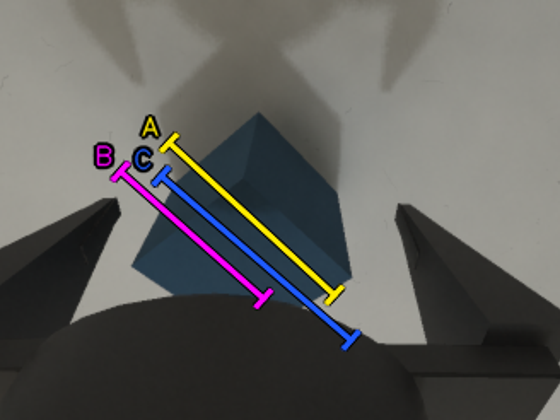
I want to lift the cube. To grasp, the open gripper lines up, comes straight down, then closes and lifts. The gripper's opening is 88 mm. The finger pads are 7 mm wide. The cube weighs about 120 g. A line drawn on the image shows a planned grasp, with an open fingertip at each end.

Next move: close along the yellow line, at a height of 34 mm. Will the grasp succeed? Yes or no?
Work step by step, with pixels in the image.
Open fingertips: (169, 142) and (334, 295)
Way in: clear.
The fingers overlap it by 17 mm from their tips.
Width at the pads: 50 mm
Once gripped, the pads press on it head-on.
Weight: about 120 g
Center of mass: (251, 223), 7 mm horizontally from the middle of where it's gripped
The pads can hold that.
Answer: Yes
